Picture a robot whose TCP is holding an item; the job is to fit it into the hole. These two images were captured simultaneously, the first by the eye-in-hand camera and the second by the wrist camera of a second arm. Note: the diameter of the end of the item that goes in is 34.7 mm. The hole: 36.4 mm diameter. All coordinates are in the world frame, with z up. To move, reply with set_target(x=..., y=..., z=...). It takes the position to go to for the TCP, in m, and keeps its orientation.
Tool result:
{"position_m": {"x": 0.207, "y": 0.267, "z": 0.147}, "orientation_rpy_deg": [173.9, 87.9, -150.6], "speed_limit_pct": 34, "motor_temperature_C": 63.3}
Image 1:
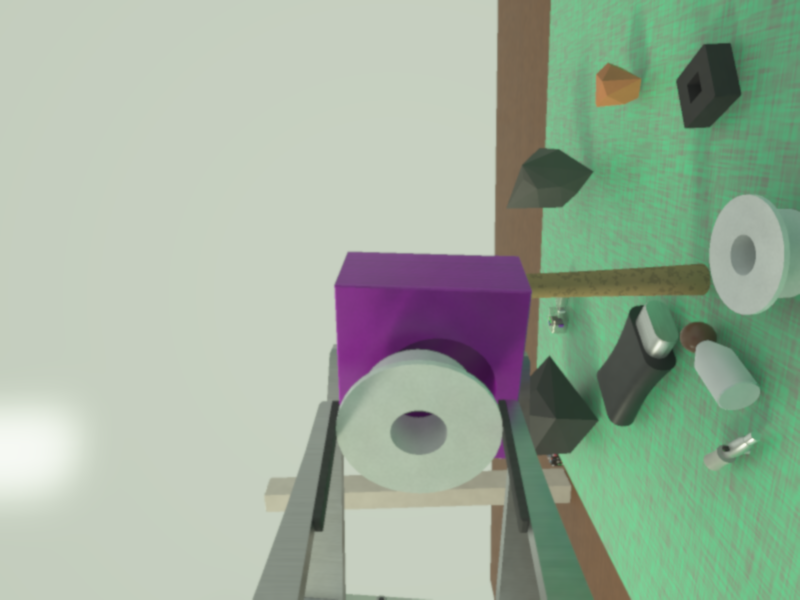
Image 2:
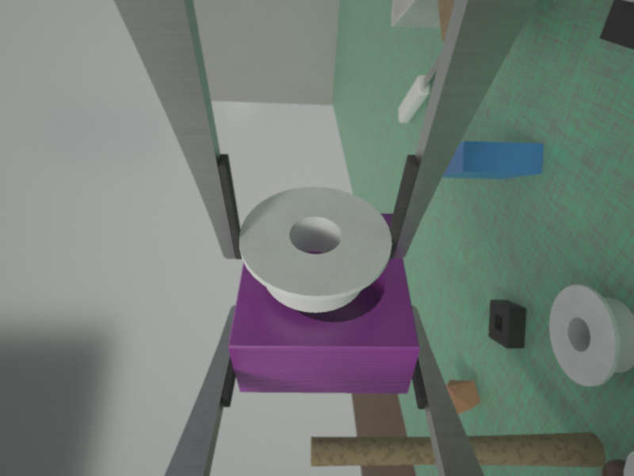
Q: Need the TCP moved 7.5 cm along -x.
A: set_target(x=0.132, y=0.267, z=0.147)
